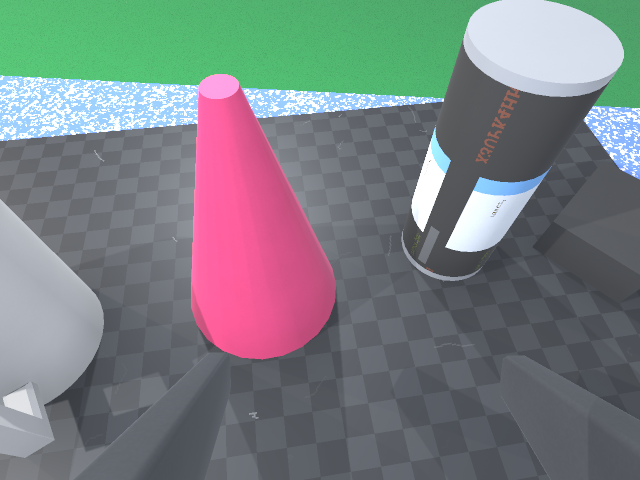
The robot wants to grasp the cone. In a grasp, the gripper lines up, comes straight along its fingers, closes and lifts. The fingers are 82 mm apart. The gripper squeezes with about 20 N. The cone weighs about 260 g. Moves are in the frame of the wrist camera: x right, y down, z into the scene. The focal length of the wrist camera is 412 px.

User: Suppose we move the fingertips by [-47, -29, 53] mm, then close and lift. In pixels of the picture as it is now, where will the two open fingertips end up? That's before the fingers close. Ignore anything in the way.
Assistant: [149, 266] and [338, 268]

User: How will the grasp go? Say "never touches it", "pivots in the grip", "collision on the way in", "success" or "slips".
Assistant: slips

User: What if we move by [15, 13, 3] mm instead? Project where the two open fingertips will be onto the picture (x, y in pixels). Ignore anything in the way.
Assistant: [280, 412] and [544, 415]

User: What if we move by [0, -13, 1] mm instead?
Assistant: [231, 330] and [499, 332]

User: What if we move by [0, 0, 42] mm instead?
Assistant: [253, 338] and [455, 340]

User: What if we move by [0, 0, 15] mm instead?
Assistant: [240, 357] and [482, 360]

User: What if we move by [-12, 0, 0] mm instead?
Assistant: [191, 372] and [462, 374]

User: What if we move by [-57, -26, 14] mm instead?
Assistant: [70, 282] and [313, 285]

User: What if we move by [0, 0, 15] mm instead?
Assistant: [240, 357] and [481, 360]

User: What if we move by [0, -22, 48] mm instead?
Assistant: [255, 283] and [450, 285]
